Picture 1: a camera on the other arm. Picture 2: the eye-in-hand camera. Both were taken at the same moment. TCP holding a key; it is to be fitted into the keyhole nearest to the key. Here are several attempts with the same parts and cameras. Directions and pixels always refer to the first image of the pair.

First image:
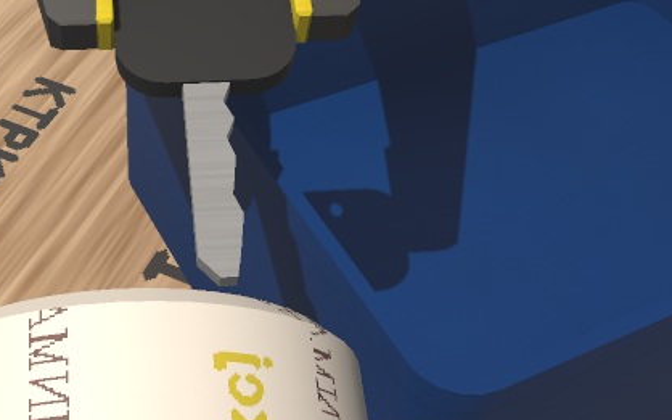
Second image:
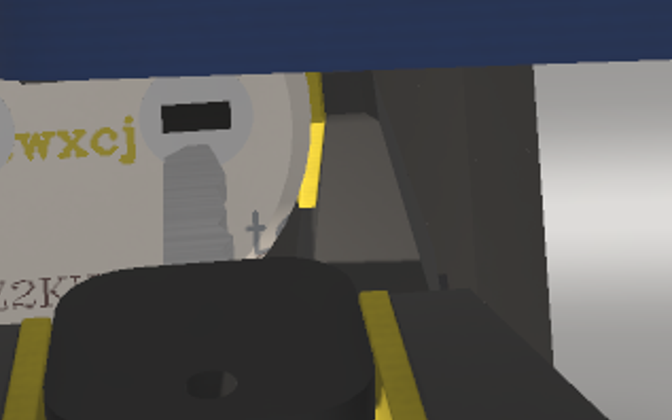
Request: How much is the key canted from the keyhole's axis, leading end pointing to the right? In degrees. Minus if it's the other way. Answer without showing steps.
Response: 0
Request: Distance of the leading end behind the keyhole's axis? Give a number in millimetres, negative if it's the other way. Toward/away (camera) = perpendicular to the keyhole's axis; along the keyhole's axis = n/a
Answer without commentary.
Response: 0.0
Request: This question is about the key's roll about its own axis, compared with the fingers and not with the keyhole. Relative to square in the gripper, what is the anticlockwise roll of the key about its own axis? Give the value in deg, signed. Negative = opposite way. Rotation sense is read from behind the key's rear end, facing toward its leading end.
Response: 0
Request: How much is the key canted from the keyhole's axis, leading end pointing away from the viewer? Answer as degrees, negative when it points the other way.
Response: 0
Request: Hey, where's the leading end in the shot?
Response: (228, 281)
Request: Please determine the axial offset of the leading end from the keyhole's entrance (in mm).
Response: 12.0

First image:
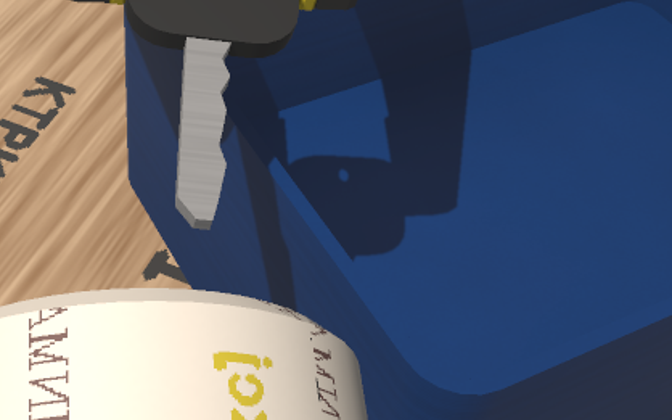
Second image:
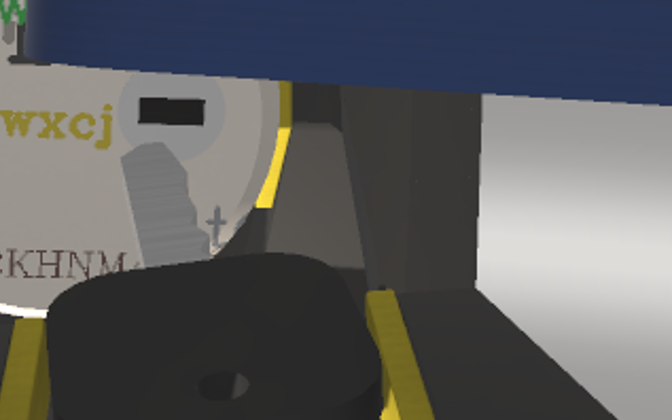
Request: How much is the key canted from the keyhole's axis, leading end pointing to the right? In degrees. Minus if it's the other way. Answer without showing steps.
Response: -7
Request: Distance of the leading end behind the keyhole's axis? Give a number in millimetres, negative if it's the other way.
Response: +3.0
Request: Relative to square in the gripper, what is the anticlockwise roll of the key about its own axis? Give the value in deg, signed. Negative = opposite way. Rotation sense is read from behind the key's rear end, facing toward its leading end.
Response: 0
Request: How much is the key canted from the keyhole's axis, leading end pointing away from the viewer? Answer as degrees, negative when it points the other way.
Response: -1
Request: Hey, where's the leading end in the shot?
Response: (202, 224)
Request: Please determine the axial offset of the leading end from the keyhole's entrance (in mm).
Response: 21.8

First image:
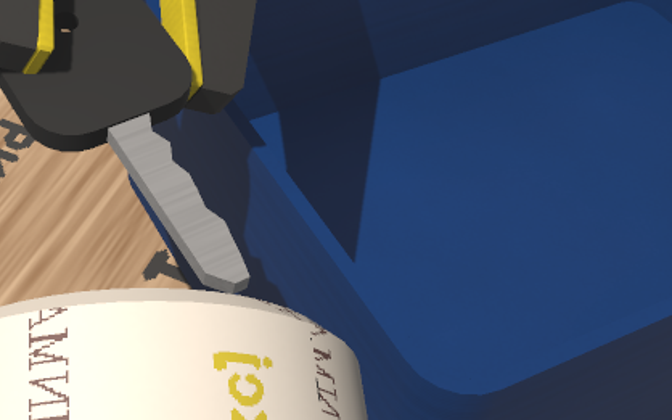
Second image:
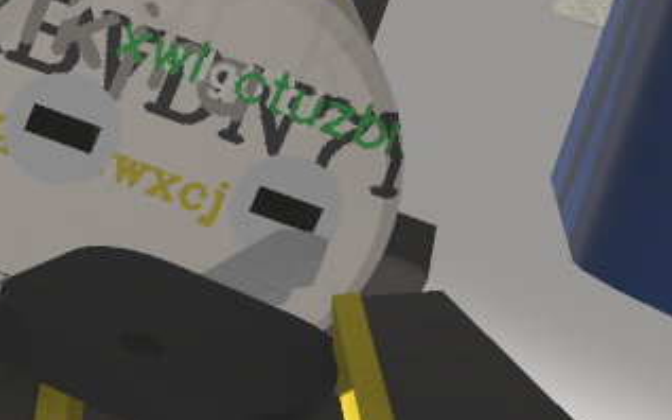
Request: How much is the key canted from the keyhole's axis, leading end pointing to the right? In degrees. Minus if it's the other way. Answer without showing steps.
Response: +26
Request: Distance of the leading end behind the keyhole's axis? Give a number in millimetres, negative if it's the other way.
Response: +2.0
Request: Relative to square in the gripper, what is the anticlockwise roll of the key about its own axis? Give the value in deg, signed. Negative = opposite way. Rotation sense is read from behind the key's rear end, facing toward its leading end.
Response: -22
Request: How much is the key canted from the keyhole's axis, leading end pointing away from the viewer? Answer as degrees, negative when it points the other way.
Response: -2
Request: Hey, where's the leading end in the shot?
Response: (241, 285)
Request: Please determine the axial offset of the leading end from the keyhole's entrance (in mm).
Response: 12.2

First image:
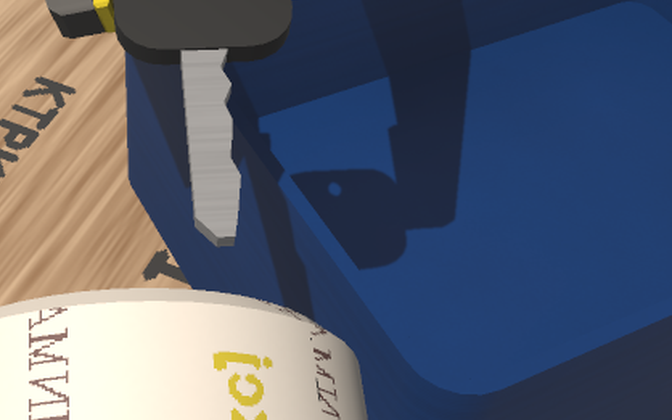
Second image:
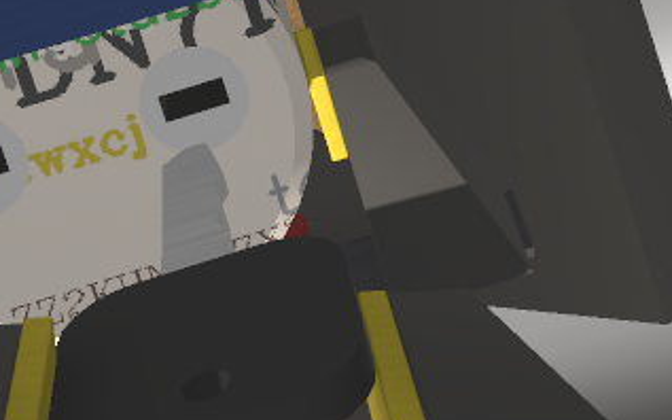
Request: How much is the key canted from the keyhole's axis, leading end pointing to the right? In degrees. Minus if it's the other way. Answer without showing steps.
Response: 0
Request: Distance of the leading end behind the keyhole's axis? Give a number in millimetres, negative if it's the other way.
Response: -0.2
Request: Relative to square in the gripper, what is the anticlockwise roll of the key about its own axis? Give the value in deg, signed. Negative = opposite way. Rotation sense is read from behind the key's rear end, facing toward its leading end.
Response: +14
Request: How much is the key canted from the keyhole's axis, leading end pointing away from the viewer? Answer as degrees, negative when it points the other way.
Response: 0
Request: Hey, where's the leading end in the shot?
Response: (225, 241)
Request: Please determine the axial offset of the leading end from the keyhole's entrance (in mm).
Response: 17.5

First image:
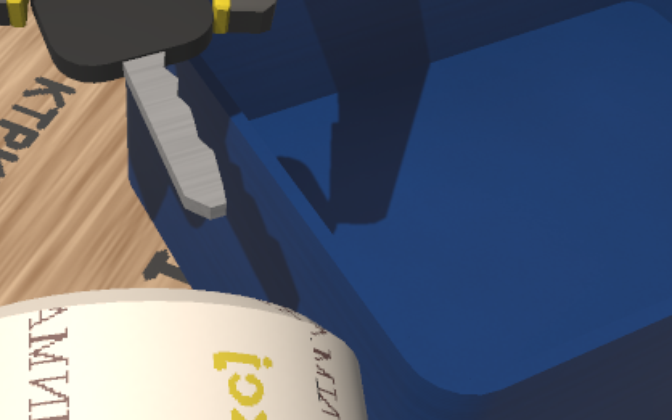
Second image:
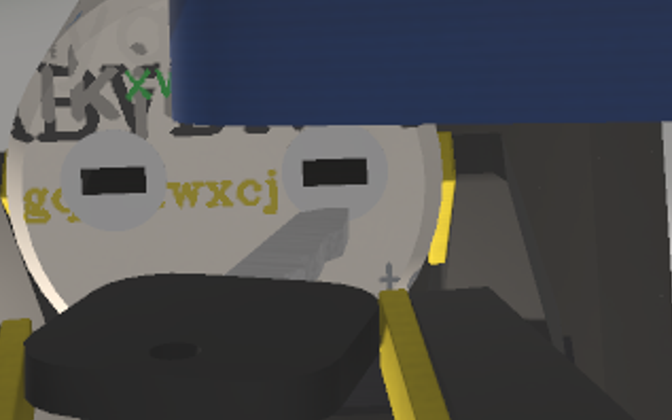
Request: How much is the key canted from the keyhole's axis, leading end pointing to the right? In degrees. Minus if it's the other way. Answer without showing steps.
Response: +17
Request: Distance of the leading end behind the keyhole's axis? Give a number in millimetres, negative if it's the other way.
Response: +3.3
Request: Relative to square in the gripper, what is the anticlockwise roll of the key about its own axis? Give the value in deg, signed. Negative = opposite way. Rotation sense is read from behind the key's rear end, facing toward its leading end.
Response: -2
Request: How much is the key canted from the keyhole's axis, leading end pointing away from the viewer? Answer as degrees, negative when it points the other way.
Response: -7
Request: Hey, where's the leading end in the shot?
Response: (218, 211)
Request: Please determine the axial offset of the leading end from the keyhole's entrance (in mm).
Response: 23.7

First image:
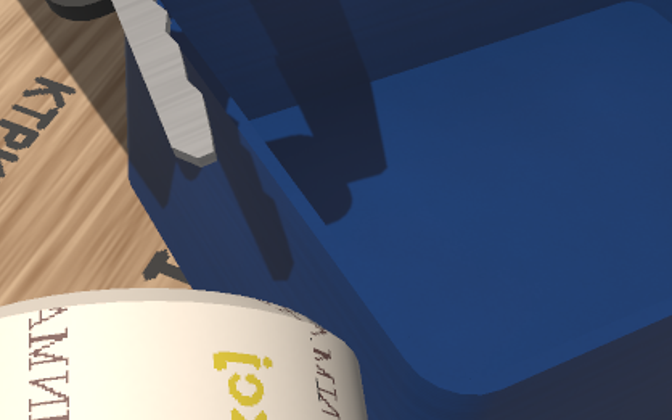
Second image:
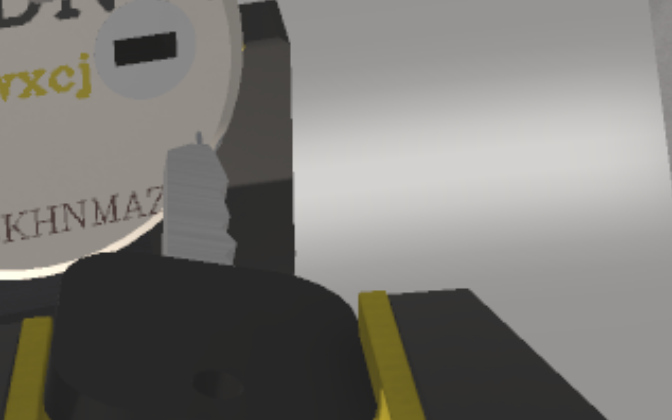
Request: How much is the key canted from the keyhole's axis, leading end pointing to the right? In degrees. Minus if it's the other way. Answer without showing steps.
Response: +15
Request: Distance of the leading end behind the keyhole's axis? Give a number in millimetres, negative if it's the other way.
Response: -3.4
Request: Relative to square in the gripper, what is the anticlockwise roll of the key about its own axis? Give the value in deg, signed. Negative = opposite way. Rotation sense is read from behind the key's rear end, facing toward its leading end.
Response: -13
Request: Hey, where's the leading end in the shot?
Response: (207, 159)
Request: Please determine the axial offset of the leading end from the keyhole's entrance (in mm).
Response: 27.9
